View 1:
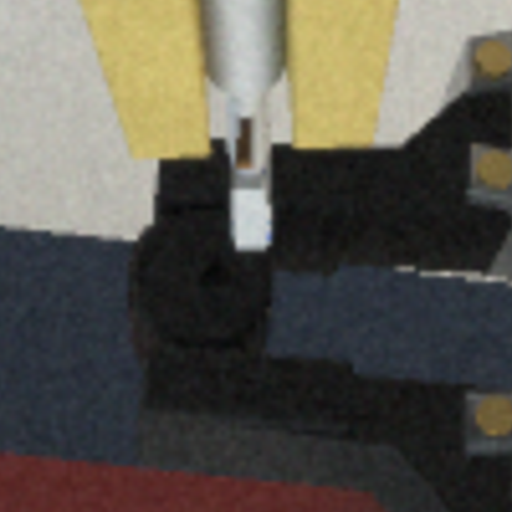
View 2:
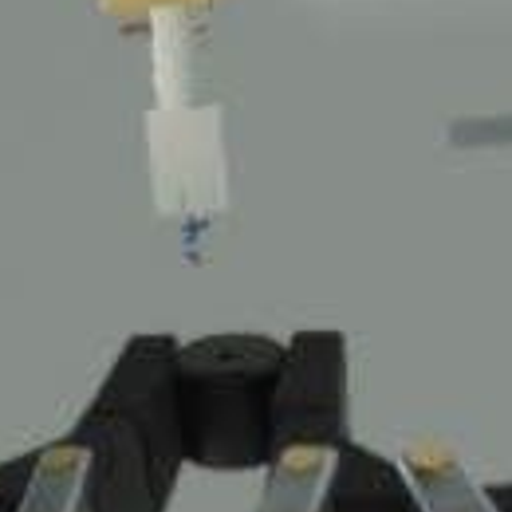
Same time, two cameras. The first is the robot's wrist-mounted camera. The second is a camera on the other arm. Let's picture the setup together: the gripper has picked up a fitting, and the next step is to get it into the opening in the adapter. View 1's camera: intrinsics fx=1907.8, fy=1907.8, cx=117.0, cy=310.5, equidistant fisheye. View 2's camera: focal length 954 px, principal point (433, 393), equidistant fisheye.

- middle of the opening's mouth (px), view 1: (218, 273)
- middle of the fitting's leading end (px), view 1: (253, 234)
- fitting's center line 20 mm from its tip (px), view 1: (249, 153)
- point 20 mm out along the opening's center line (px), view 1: (223, 198)
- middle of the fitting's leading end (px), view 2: (197, 264)
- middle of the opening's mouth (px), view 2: (226, 356)
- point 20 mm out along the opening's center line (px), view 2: (214, 228)
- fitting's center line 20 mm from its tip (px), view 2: (183, 123)
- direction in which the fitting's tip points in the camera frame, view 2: [0.04, 0.92, 0.39]
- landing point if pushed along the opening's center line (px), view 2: (208, 366)
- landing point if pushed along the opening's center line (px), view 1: (247, 291)
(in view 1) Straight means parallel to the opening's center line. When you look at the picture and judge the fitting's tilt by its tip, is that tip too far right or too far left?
The tip is too far right.
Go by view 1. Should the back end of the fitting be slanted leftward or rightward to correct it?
It should be slanted rightward.
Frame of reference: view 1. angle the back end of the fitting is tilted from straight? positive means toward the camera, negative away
+2°
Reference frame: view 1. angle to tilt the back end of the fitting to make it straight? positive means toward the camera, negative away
-2°
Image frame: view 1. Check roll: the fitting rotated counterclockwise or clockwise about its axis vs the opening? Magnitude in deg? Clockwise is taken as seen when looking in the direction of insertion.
Hard to tell from this view: somewhere between 23° clockwise and 13° counterclockwise. A closer look or another angle would help.
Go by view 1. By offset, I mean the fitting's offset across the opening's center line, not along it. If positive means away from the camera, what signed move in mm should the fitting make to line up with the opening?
+1.9 mm
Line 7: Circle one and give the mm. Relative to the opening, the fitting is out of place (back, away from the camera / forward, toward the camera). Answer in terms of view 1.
Forward, toward the camera, 1.9 mm
